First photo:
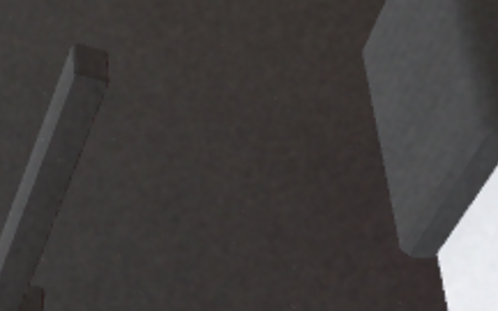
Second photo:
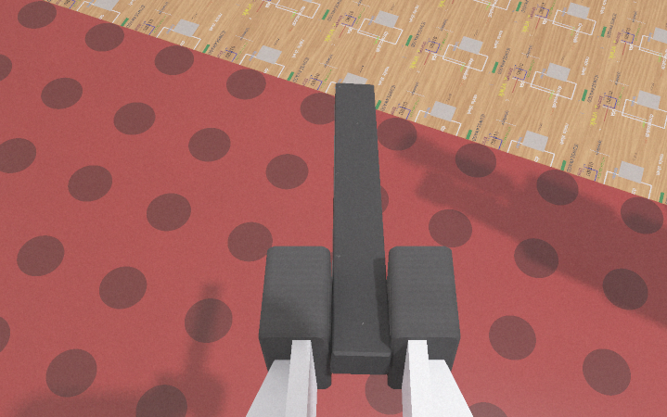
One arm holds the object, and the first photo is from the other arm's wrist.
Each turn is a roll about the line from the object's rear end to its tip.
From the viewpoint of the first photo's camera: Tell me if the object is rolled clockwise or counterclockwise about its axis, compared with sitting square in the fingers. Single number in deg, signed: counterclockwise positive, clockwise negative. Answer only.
+4
